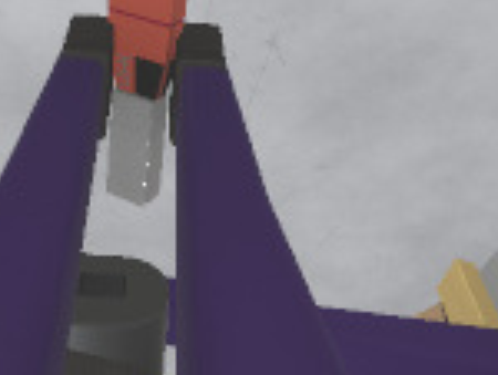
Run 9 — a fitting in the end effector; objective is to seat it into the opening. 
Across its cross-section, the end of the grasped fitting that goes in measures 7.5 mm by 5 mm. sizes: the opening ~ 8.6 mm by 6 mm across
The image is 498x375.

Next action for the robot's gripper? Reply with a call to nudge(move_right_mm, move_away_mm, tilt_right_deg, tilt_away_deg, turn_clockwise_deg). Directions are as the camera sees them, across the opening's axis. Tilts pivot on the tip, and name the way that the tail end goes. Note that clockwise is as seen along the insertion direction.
nudge(-4.7, 0.3, -1, -4, -31)
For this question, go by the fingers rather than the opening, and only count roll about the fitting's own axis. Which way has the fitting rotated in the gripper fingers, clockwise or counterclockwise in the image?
Clockwise
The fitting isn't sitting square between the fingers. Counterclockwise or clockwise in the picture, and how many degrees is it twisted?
Clockwise, 30.9°
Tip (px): [132, 193]
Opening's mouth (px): [102, 285]
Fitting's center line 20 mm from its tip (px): [140, 85]
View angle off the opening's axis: 48.2 degrees
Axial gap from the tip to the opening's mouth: 20 mm
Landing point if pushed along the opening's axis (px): [128, 286]
